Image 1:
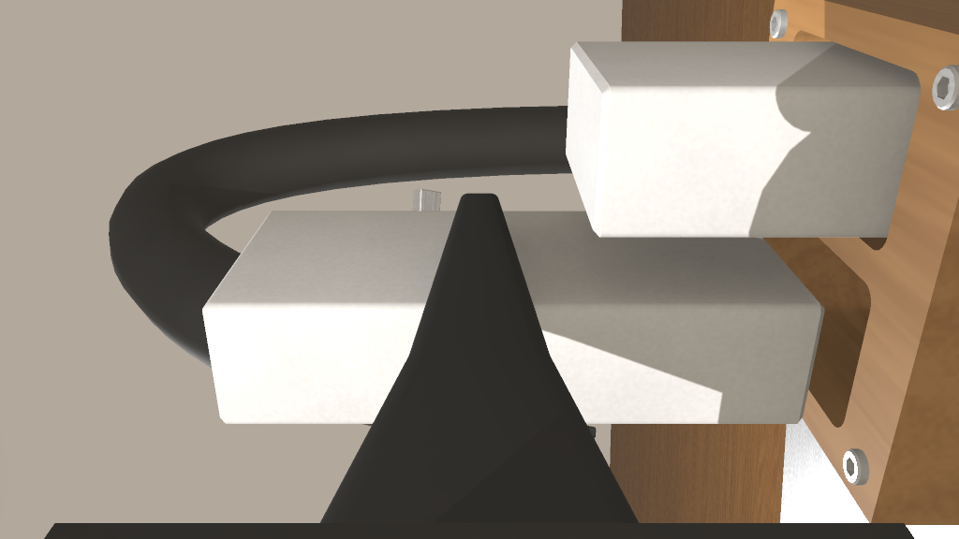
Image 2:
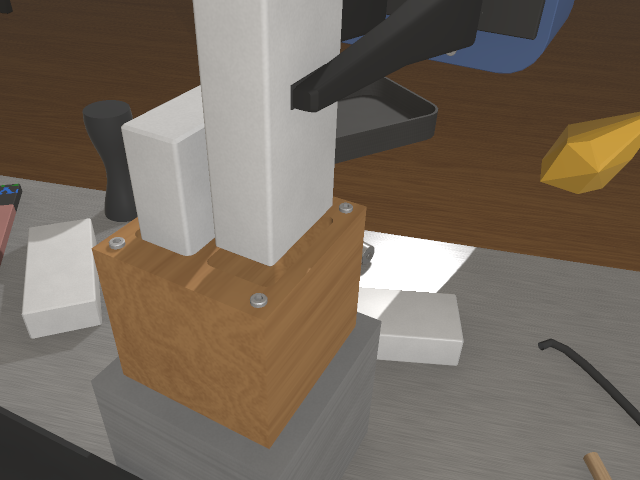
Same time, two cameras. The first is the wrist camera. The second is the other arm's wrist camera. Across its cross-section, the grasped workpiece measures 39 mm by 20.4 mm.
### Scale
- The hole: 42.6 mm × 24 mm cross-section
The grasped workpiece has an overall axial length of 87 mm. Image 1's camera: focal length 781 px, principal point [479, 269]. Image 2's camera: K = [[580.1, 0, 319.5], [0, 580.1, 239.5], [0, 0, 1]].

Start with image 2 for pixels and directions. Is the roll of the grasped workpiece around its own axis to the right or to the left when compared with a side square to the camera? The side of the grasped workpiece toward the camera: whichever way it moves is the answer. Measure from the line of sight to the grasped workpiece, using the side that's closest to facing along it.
Left

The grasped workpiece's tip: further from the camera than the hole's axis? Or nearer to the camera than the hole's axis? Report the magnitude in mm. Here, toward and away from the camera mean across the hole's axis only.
0 mm

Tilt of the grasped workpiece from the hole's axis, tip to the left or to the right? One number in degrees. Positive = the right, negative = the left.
0

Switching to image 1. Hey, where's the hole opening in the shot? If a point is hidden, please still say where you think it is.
[800, 299]

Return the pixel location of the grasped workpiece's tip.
[770, 306]

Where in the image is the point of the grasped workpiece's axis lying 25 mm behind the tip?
[619, 306]

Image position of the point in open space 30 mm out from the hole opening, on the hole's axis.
[621, 299]

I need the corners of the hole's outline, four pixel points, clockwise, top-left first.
[768, 190], [874, 291], [840, 436], [750, 305]

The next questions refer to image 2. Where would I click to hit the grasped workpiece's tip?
[277, 225]

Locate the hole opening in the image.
[273, 239]

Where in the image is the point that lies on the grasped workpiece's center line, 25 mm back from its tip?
[276, 156]

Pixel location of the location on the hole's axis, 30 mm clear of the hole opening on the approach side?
[271, 157]

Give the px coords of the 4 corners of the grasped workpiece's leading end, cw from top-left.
[218, 247], [282, 191], [329, 206], [270, 266]

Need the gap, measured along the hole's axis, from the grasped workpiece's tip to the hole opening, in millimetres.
5

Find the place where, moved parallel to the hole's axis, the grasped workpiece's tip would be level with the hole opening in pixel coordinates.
[277, 239]

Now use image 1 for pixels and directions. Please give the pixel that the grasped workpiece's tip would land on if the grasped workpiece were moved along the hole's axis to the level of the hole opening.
[801, 306]

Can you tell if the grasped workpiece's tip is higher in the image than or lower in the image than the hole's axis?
Lower

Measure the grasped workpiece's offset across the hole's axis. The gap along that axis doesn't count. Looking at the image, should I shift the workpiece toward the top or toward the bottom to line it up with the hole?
Shift it toward the top of the image.
